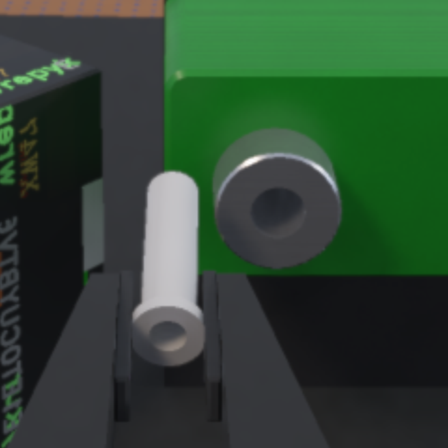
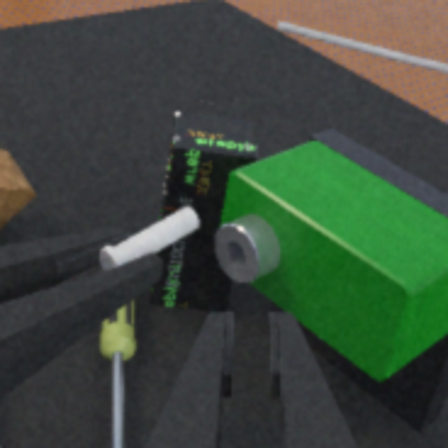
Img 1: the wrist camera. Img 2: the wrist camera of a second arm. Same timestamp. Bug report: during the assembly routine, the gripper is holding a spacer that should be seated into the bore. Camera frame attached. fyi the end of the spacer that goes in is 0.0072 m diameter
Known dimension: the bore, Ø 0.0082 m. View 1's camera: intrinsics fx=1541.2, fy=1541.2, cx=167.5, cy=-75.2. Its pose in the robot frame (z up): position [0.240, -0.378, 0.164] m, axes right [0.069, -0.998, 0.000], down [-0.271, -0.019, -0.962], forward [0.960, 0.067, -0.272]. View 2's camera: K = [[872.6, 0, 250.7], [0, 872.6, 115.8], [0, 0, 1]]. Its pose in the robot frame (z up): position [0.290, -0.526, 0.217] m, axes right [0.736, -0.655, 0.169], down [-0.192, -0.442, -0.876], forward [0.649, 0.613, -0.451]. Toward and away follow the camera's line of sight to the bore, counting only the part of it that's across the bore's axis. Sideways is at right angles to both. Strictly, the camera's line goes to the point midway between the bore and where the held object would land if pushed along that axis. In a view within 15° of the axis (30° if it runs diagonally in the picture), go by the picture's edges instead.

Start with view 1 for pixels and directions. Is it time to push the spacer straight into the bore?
Not yet. Swing the spacer's rear end 2.2° right and 10.1° closer to the camera, pivoting on its tip. Move the spacer 15.1 mm right and 7.1 mm farther from the camera. Then slide it straight in.
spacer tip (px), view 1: (172, 192)
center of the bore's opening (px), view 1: (278, 212)
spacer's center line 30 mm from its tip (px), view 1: (167, 333)
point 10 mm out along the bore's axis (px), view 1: (282, 244)
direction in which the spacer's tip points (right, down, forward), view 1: [0.02, -0.44, 0.90]
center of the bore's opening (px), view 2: (235, 254)
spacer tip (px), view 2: (191, 218)
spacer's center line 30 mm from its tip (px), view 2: (110, 263)
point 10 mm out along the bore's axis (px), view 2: (211, 265)
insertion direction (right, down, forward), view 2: [0.69, -0.22, 0.69]
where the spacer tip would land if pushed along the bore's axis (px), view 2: (203, 212)
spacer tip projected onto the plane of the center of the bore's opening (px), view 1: (172, 177)
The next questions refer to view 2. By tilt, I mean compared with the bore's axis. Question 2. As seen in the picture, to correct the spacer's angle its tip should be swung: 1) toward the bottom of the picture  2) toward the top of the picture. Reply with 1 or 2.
1
